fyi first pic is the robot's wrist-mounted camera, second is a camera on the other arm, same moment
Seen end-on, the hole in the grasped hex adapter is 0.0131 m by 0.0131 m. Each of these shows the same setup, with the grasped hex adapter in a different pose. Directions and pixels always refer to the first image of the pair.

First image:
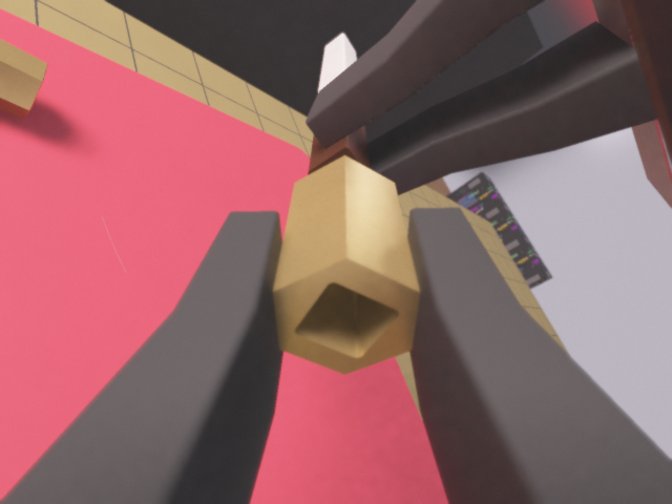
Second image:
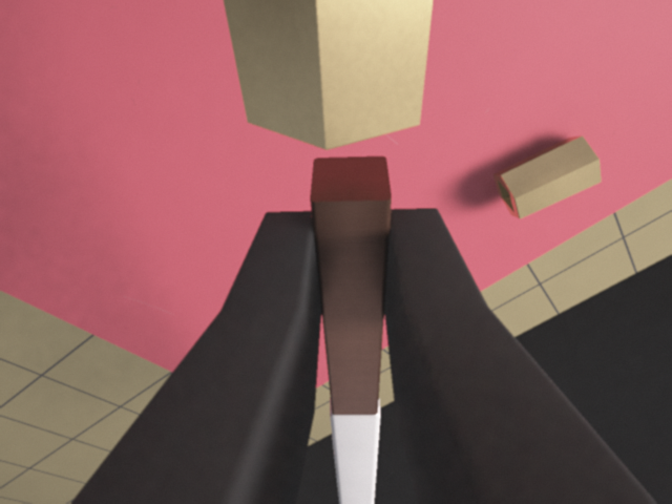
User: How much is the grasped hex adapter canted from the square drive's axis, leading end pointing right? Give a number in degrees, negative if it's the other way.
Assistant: 0
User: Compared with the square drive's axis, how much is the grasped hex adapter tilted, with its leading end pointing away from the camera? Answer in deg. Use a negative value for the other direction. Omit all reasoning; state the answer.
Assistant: 0
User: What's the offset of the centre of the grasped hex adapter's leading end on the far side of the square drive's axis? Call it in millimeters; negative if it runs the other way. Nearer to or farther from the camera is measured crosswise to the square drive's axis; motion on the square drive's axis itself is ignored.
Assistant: +1.5
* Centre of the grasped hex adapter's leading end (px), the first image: (344, 207)
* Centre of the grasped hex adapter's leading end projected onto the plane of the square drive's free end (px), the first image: (343, 183)

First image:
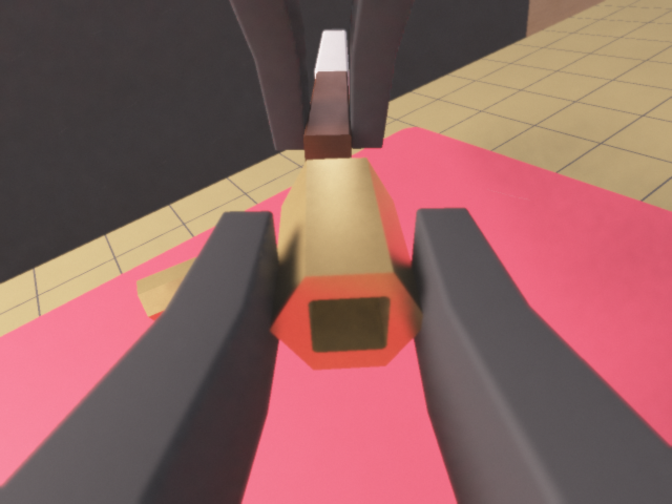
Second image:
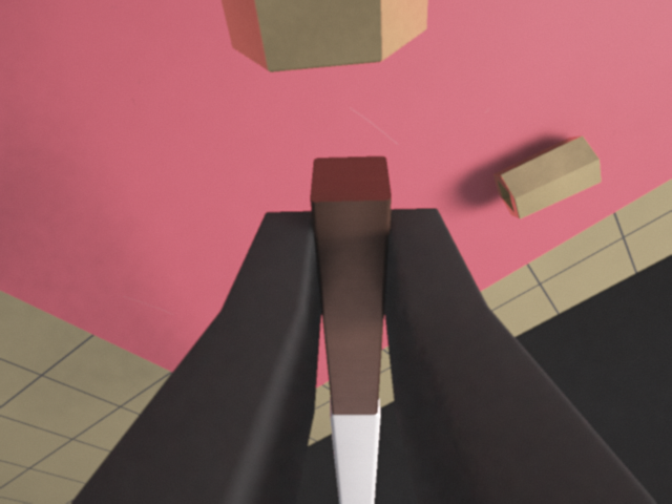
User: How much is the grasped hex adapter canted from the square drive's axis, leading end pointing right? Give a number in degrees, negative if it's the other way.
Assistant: -3
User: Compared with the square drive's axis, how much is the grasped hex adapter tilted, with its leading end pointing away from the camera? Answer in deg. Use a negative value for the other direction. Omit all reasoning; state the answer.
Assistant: -3
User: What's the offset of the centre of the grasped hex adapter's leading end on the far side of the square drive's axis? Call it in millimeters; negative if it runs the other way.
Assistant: +2.6
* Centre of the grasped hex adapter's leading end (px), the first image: (337, 202)
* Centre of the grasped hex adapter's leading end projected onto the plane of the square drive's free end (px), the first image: (338, 167)

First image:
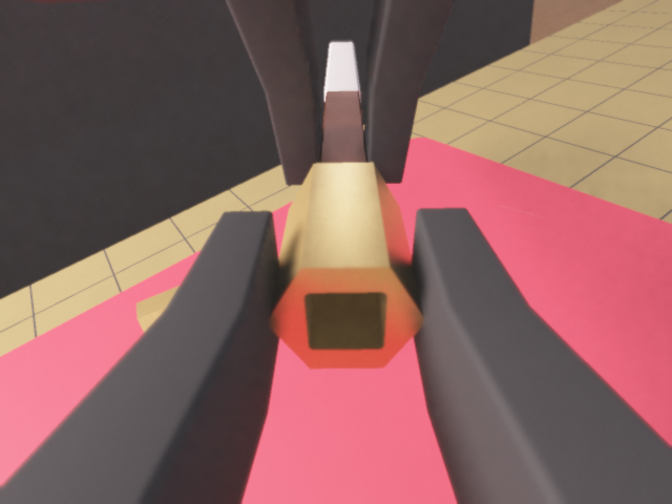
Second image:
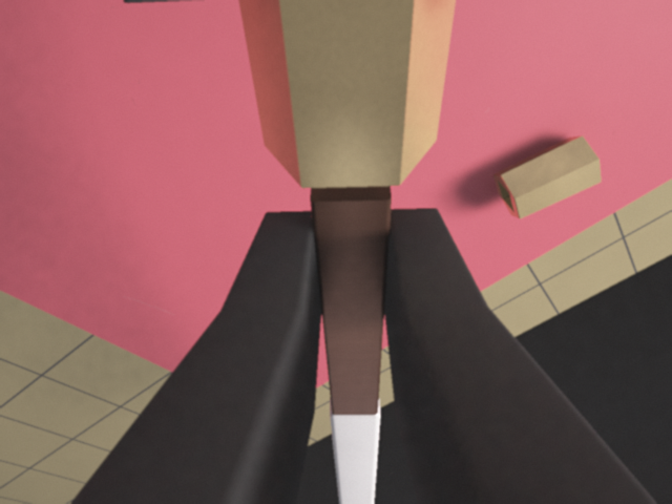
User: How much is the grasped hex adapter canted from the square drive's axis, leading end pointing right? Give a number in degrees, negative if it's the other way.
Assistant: 0
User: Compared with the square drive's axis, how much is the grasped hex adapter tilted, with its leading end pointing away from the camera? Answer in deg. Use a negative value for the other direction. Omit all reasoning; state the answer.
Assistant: 0
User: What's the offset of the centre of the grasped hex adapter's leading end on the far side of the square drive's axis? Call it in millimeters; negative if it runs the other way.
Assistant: 0.0
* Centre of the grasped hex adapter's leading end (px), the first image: (344, 207)
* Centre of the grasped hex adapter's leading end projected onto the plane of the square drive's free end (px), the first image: (344, 195)
